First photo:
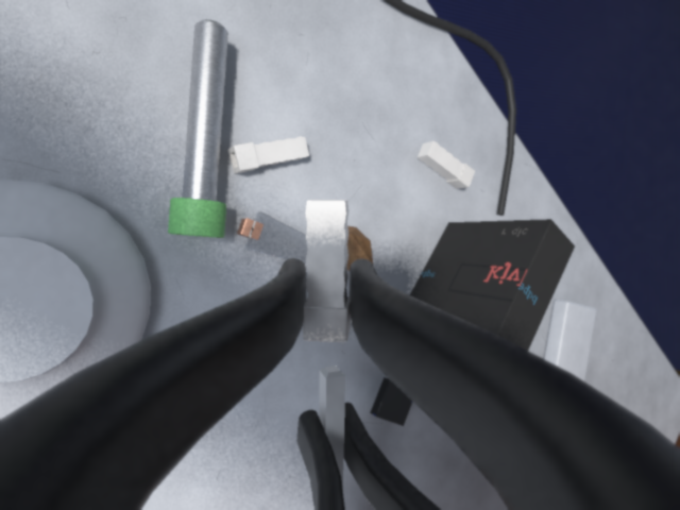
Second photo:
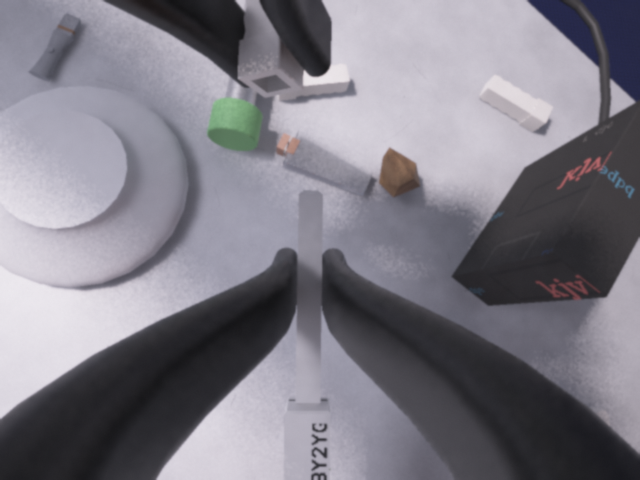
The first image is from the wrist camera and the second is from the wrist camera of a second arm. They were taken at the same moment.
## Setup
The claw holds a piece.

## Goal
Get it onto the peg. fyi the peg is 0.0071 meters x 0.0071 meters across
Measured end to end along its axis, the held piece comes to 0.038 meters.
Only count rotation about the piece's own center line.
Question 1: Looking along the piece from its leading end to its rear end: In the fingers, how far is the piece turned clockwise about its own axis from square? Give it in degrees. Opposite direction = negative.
-7
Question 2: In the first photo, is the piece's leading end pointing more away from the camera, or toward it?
away
